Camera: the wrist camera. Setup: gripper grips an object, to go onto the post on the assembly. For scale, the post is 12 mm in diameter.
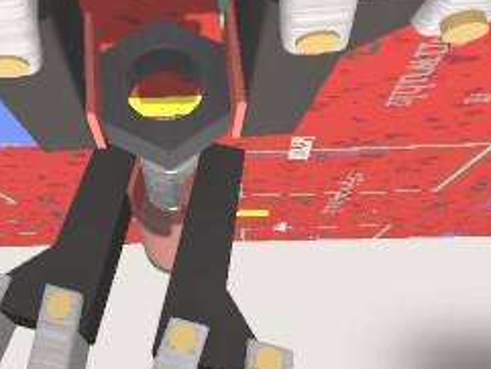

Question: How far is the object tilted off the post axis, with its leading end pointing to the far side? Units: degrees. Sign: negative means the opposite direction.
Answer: 0
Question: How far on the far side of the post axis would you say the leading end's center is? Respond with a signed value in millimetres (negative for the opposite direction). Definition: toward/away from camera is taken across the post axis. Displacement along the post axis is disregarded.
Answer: -0.1
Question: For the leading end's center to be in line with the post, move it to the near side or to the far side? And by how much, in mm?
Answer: far side, 0.1 mm
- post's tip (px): (168, 143)
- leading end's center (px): (165, 106)
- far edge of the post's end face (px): (166, 115)
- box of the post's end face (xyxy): [137, 115, 198, 173]
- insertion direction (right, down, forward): [0.03, 0.40, 0.92]
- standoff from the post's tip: 19.6 mm
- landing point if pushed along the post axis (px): (168, 144)
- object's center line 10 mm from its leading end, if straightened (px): (164, 82)
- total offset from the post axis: 0.1 mm
